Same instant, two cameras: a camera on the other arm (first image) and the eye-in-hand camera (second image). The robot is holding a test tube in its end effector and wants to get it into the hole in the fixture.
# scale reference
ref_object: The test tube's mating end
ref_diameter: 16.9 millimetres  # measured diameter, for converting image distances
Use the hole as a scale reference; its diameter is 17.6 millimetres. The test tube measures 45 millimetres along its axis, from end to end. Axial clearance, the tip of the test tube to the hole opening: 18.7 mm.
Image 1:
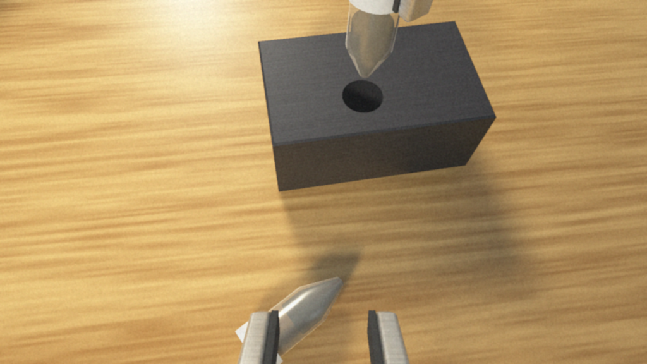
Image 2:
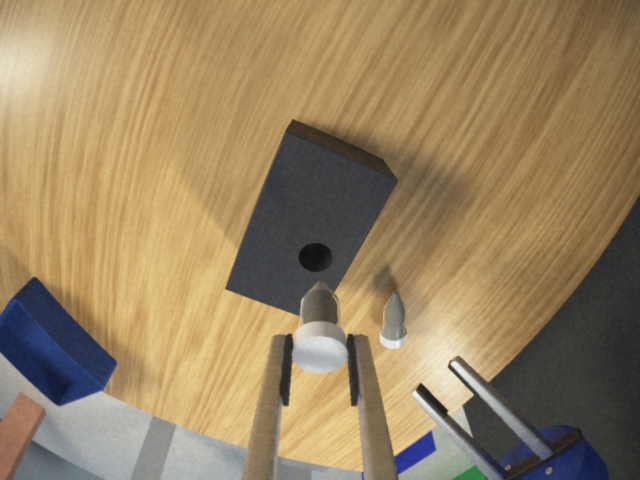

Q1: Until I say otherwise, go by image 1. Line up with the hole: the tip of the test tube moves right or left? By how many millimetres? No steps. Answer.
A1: right, 0.7 mm
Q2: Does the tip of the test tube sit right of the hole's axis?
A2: no
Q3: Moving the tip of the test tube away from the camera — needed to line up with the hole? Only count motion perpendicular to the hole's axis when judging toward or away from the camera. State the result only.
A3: yes
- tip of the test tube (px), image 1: [364, 73]
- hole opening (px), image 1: [362, 96]
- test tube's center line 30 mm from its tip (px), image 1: [374, 9]
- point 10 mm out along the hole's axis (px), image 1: [365, 80]
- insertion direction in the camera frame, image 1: [-0.03, 0.46, 0.89]
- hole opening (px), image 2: [315, 257]
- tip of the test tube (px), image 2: [320, 284]
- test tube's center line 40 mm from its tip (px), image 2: [320, 346]
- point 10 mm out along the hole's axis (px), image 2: [315, 268]
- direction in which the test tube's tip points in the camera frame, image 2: [0.01, -0.47, 0.89]
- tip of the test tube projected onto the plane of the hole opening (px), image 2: [320, 263]
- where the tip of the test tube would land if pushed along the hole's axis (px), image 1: [359, 103]
